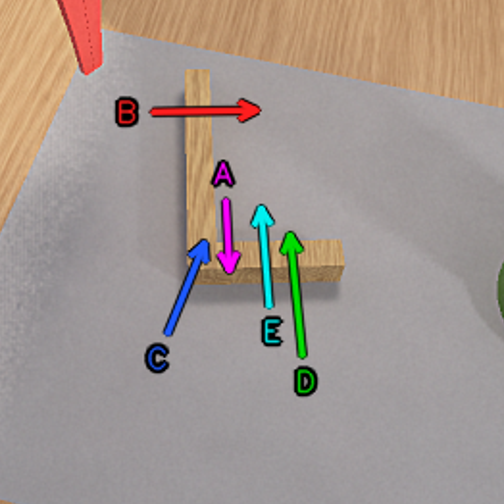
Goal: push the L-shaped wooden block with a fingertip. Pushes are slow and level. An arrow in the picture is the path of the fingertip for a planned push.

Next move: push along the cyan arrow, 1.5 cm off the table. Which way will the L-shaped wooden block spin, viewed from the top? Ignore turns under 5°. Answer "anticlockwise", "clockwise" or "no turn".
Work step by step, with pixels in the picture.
The push goes from (269, 305) to (261, 208).
In the picture, it goes mostly up.
The center of mass is at (224, 198). Projected to the push's height, it's at (224, 193).
The push's line passes right of the center of mass.
Pushing up, right of the center of mass, turns it counterclockwise.
Answer: anticlockwise
